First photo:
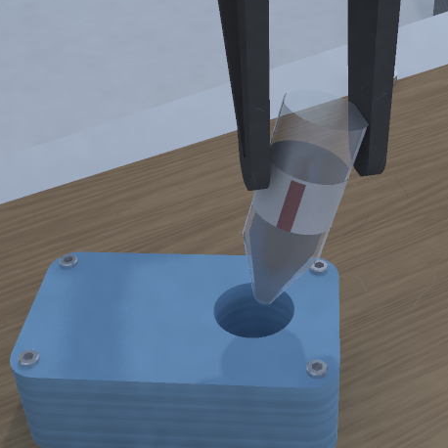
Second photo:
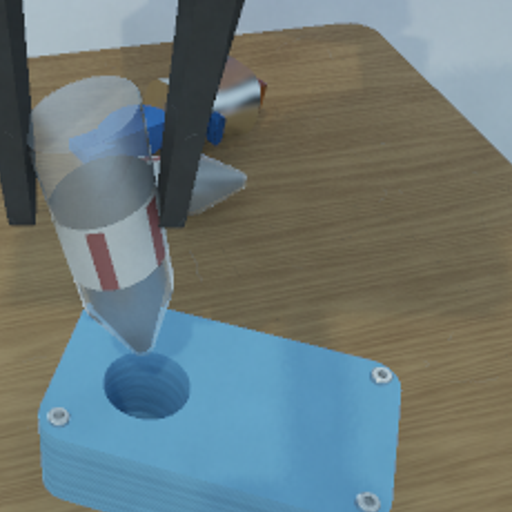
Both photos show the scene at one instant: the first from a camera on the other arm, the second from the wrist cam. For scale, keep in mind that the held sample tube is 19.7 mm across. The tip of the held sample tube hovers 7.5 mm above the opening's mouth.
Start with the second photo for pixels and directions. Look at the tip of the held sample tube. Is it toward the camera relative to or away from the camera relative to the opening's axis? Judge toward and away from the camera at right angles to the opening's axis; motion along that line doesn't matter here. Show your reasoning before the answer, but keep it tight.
The second photo: tip at [143, 348], opening at [146, 384]
The first photo: tip at [263, 298], opening at [253, 309]
Let g be the gap along the axis, d the offset away from the second photo's camera, and s the offset to the right in the second photo
s ≈ -2.4 mm
In the second photo it looks 8.2 mm out along the axis: 0.66 g + 0.76 d + 0.01 s = 8.2
In the first photo it looks 2.6 mm out along the axis: 0.74 g - 0.68 d - 0.02 s = 2.6
Solving: g = 7.4 mm, d = 4.4 mm
=> away
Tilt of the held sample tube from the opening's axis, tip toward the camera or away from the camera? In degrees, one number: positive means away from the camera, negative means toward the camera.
3
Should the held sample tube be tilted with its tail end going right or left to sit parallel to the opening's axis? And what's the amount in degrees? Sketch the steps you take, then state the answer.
Tip at [143, 348]
50 mm back along its center line: [87, 140]
If it were straight, that would be at [177, 128]
The difference has a component of 87.6 px left
At about 6.06 px/mm, that's 87.6 / 6.06 = 14.5 mm
Its tail end leans asin(14.5 / 50) = 17° that way, so its tip points right
=> 17° right
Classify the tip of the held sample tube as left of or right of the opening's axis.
left
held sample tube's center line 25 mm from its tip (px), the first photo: [289, 218]
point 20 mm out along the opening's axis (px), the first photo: [251, 250]
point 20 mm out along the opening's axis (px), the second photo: [158, 323]
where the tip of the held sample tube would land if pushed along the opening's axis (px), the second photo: [139, 369]
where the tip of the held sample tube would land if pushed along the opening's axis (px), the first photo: [263, 319]
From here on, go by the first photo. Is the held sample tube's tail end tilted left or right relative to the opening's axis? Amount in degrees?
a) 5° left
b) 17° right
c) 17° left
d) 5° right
b
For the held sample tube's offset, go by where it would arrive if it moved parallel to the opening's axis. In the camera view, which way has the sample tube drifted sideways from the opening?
To the right
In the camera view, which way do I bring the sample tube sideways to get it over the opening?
To the left
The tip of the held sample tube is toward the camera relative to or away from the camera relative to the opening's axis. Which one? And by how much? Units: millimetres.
4.3 mm toward
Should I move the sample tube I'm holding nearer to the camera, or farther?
I should move it farther.
